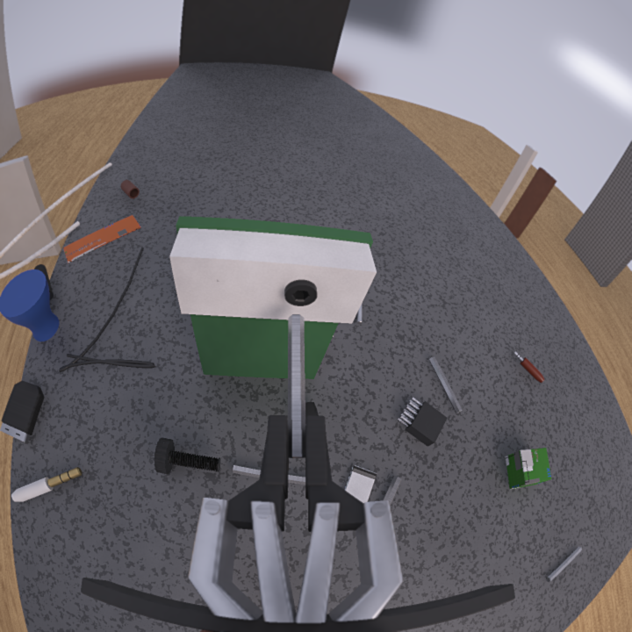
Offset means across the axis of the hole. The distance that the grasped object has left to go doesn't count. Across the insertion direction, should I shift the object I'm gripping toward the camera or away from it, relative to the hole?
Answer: I should shift it toward the camera.
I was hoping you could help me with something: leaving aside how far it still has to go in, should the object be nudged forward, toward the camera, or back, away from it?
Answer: forward
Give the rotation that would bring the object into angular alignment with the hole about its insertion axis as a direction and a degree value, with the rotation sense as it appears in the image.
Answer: clockwise 10 deg
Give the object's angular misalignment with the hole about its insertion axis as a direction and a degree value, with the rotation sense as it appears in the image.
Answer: anticlockwise 10 deg
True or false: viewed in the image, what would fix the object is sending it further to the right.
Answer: True
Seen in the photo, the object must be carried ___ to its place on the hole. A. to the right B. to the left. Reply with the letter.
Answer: A
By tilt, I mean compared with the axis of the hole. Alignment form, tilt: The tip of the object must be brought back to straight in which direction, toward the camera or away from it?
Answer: The tip must be brought back 10° away from the camera.
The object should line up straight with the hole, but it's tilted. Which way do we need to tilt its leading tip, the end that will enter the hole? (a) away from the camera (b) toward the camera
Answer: a
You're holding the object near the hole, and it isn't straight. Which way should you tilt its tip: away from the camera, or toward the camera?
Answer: away
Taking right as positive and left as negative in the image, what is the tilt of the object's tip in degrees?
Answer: 3°
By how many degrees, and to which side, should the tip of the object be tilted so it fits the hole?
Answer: 3° to the left
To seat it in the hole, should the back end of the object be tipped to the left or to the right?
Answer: right
